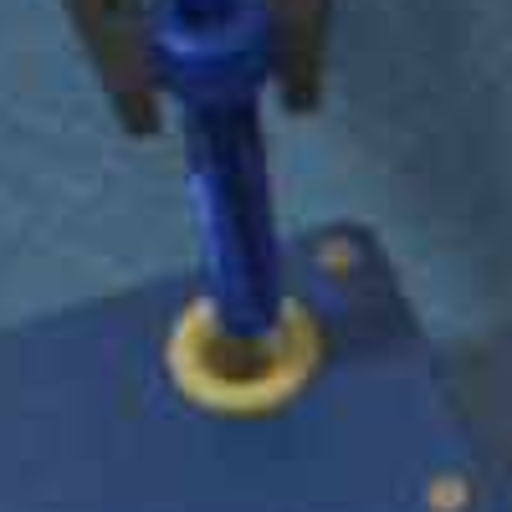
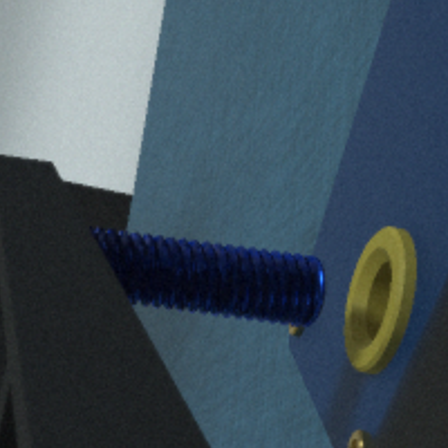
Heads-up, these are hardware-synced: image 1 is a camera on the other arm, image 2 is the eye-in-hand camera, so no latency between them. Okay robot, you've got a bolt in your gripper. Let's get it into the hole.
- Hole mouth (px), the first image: [243, 344]
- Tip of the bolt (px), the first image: [248, 314]
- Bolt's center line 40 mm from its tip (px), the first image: [209, 30]
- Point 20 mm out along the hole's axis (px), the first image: [227, 233]
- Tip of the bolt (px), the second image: [311, 291]
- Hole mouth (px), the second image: [370, 298]
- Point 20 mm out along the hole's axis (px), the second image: [185, 259]
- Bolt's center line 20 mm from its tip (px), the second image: [130, 268]
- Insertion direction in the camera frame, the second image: [0.98, 0.21, -0.04]
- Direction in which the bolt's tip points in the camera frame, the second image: [0.99, 0.13, 0.09]
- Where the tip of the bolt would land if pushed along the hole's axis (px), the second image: [366, 303]
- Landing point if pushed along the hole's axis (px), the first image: [253, 346]
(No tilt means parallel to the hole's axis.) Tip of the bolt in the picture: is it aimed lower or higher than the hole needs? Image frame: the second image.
higher
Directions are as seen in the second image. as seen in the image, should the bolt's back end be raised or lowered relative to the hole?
it should be raised.
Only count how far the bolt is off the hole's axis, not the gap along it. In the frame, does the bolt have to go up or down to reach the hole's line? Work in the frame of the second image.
It has to go up in the frame.
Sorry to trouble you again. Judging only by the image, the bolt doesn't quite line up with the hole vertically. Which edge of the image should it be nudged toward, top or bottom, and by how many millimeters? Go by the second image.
Top, 0.6 mm
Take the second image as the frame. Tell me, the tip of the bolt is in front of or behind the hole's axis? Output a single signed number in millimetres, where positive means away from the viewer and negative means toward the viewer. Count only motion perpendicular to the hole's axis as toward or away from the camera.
0.9
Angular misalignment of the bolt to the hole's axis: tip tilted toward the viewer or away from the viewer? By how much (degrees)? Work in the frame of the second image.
Away, 7°
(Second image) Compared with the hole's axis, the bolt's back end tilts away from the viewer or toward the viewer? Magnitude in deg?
Toward, 7°
